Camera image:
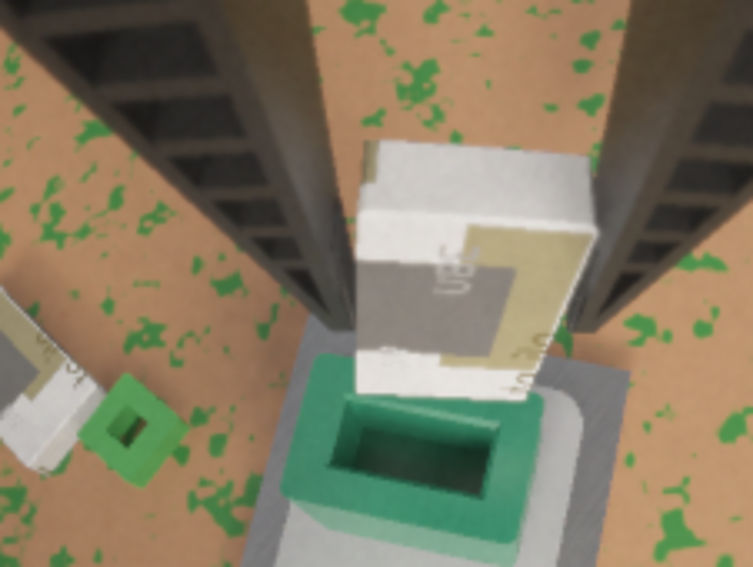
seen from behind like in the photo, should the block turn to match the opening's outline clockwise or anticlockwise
clockwise
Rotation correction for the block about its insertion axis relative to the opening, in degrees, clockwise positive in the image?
+12
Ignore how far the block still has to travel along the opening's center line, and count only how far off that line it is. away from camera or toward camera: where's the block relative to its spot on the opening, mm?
away from camera, 5.3 mm
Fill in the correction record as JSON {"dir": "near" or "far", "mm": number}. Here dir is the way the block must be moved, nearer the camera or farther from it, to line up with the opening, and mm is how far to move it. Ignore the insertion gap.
{"dir": "near", "mm": 5.3}
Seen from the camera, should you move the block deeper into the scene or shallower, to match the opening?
Shallower
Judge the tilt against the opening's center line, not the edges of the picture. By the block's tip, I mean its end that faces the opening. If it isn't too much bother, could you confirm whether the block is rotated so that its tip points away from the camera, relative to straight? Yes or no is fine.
No
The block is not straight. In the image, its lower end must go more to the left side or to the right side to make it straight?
right
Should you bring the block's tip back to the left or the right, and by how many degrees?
The right, 11°
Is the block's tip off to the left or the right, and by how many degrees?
The left, 11°
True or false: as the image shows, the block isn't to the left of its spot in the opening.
True
